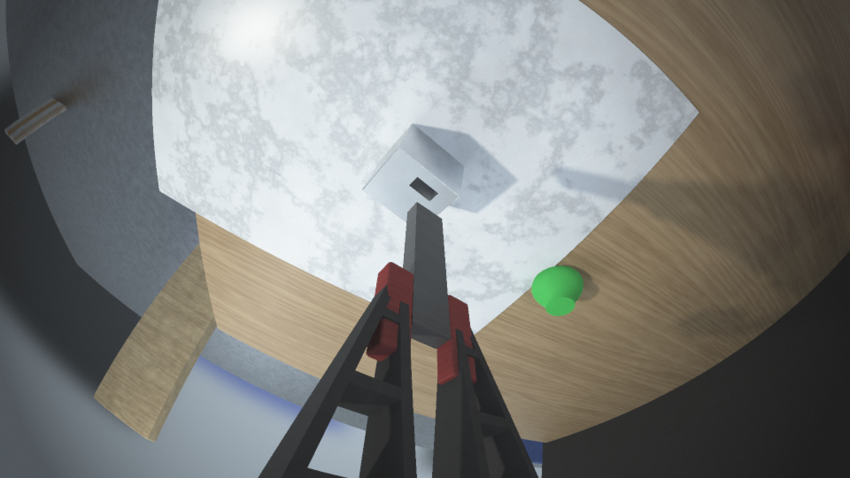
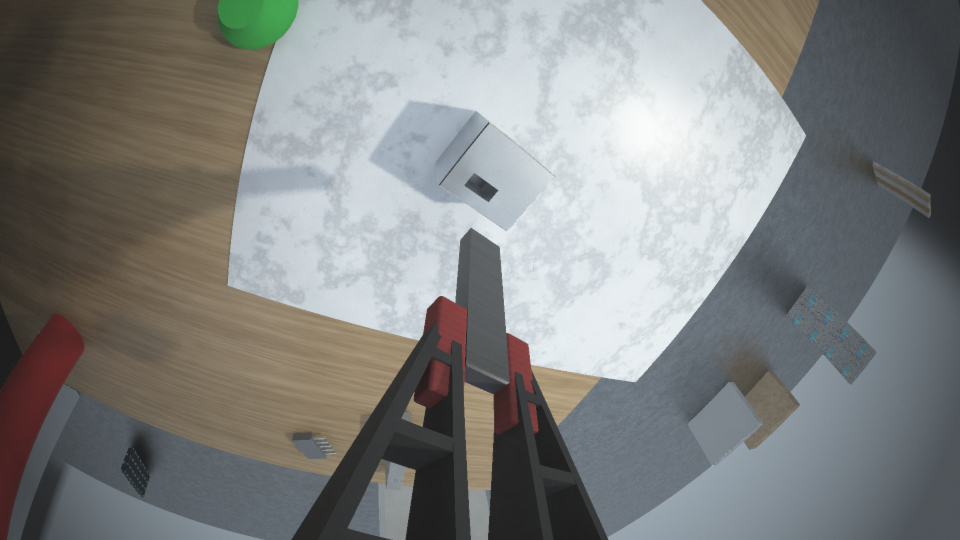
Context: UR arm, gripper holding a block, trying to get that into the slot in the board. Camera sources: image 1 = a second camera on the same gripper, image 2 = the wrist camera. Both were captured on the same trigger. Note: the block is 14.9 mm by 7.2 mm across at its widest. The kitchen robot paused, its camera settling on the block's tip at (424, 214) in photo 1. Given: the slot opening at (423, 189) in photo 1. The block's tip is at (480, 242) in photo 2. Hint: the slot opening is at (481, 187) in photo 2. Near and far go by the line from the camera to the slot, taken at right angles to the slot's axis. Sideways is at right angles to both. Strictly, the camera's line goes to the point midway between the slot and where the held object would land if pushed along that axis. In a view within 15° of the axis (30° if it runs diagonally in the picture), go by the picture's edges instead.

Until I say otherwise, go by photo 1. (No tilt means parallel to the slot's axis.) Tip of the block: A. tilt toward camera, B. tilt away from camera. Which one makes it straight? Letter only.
A

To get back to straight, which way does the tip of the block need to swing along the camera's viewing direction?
Toward the camera

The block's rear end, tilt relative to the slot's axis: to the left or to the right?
right

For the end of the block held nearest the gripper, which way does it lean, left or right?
right

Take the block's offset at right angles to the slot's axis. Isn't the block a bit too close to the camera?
Yes

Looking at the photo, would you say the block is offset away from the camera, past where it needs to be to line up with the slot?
No

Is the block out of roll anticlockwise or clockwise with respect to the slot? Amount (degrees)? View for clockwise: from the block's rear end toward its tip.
1 deg anticlockwise
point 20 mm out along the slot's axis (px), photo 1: (417, 209)
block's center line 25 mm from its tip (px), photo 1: (424, 248)
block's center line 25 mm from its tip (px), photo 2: (480, 280)
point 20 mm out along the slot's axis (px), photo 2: (489, 203)
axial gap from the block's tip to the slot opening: 37 mm
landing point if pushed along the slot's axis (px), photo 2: (467, 207)
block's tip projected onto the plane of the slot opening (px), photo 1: (436, 175)

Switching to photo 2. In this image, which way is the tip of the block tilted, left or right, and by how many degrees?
Right, 10 degrees

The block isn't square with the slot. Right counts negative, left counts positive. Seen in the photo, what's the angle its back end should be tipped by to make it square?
-10°

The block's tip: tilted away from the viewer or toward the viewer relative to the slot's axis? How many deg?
0 deg

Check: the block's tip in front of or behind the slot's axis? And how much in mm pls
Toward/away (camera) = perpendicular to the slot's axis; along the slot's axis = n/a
7 mm behind

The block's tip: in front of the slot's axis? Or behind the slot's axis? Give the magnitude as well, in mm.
7 mm behind

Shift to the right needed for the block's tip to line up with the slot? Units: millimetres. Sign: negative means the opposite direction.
10

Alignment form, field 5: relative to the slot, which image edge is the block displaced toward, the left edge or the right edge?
Left edge
